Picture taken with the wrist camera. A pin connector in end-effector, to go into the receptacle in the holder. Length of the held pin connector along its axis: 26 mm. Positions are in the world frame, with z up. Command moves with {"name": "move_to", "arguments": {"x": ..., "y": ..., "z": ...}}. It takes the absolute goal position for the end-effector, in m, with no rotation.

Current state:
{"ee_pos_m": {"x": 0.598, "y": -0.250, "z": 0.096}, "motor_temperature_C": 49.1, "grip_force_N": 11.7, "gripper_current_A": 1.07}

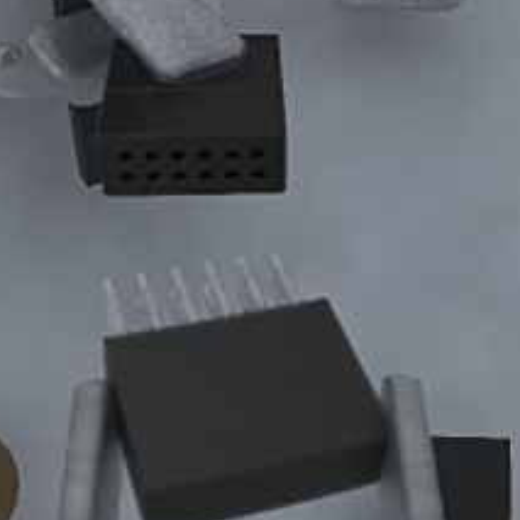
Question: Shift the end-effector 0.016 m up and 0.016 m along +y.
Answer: {"name": "move_to", "arguments": {"x": 0.598, "y": -0.234, "z": 0.112}}
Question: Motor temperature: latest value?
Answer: 49.1 C
